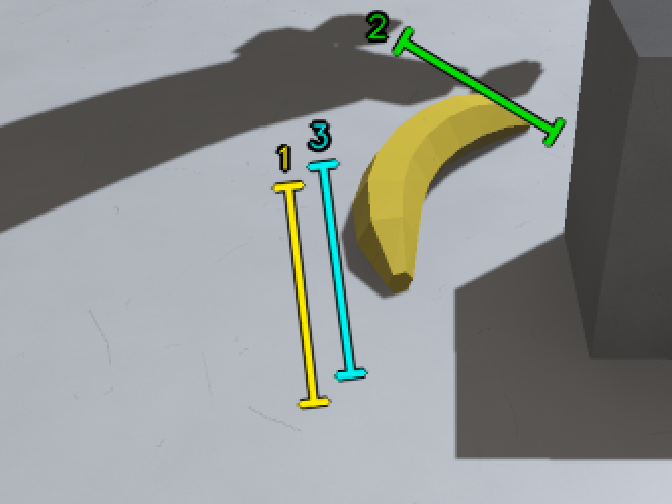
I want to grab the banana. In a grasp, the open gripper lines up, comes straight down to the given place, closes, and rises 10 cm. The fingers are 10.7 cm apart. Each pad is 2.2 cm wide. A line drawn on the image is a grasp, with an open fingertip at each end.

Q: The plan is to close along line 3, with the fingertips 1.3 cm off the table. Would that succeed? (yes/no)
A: no
